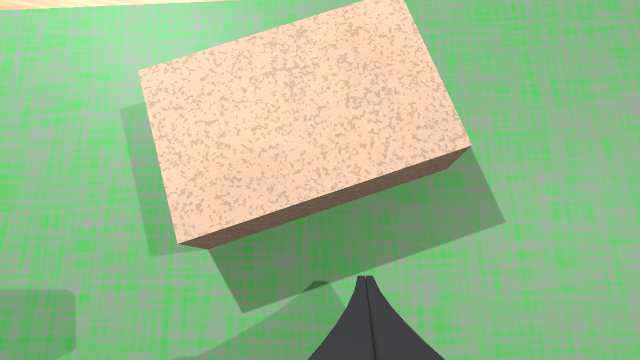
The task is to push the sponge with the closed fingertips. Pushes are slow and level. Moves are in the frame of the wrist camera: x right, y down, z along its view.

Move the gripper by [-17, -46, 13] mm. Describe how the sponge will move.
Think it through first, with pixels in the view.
The push goes from [364, 294] to [313, 159].
In the view, it goes mostly up.
The center of mass is at [300, 122].
The push's line passes through the center of mass.
Pushing up, through the center of mass, slides it with almost no turn.
Answer: It slides along with almost no turn.

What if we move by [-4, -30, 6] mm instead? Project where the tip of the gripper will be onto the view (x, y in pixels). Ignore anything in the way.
[350, 203]
